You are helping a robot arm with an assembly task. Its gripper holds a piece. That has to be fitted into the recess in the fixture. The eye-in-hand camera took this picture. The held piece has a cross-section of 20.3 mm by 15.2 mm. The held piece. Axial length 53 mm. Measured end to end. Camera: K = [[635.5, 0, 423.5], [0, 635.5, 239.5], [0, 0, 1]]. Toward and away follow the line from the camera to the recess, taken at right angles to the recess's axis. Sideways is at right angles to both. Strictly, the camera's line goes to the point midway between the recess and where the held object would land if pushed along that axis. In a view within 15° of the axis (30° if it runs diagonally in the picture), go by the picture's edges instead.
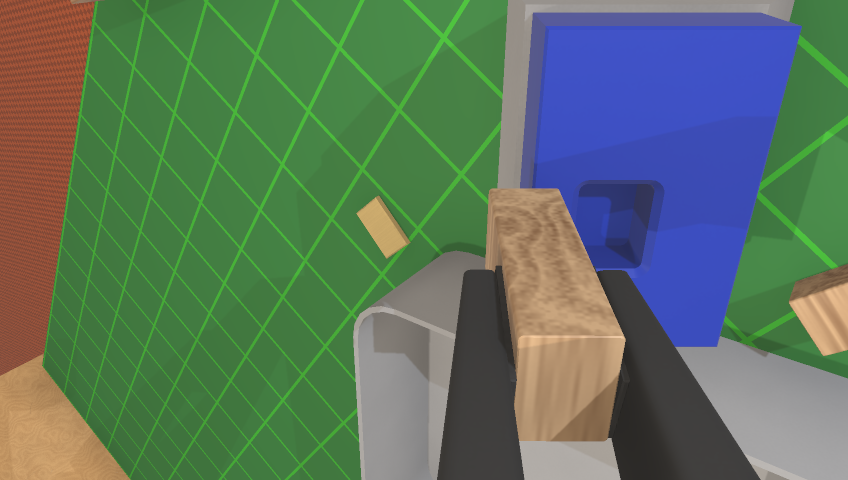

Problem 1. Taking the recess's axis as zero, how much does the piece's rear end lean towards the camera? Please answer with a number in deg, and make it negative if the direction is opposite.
0.0
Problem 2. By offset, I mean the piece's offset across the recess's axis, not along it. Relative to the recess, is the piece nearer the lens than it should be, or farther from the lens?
Nearer
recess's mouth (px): [613, 231]
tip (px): [521, 230]
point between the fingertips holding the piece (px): [540, 294]
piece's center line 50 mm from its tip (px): [561, 378]
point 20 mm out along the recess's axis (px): [637, 274]
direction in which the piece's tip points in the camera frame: [0.01, -0.47, 0.88]
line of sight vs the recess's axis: 31.0°
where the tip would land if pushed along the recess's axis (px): [517, 215]
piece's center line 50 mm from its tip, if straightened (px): [561, 378]
